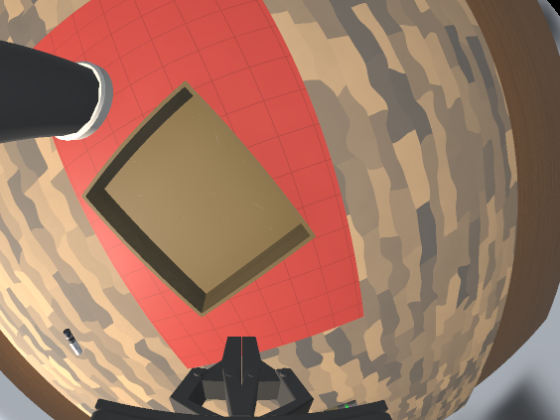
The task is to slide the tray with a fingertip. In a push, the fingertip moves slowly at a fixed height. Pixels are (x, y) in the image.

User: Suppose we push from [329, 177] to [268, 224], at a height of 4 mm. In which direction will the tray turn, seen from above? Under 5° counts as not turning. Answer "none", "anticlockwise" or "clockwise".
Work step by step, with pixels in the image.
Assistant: In the image, it goes mostly left.
The center of mass is at [196, 205].
The push's line passes below the center of mass.
Pushing left, below the center of mass, turns it clockwise.
Answer: clockwise
